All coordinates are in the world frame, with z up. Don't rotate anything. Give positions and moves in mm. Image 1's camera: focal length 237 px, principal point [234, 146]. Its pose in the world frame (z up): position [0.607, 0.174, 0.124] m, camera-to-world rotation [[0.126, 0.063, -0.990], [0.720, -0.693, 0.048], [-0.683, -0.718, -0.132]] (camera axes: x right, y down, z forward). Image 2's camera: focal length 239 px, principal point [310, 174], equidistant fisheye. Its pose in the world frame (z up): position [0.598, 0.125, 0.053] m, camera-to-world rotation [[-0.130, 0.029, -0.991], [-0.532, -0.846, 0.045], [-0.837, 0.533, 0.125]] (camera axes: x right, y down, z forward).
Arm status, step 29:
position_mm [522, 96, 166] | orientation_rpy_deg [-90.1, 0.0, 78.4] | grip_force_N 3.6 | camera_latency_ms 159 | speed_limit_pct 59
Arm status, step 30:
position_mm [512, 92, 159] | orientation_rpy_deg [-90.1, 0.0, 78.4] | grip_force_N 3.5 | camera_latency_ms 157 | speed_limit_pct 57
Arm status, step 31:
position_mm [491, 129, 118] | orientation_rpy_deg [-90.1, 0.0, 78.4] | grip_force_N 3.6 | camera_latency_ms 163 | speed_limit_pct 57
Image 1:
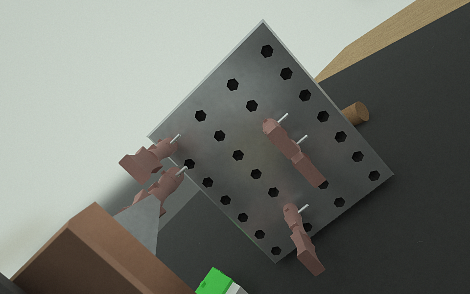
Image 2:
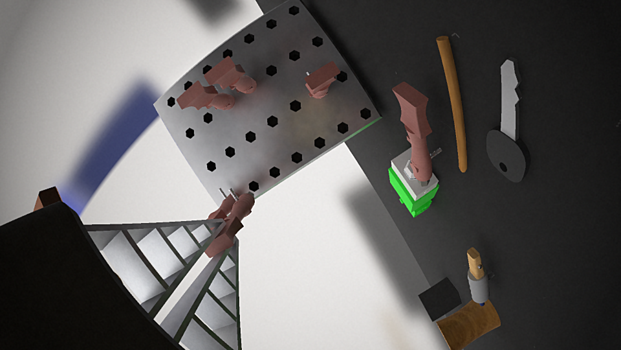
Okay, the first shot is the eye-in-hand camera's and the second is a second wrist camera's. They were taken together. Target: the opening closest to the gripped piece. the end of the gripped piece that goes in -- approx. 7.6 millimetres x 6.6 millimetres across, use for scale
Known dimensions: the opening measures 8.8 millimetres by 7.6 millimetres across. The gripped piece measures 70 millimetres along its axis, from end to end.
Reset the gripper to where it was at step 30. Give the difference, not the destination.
[21, -37, 41]
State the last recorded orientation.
[-90.1, 0.0, 78.4]
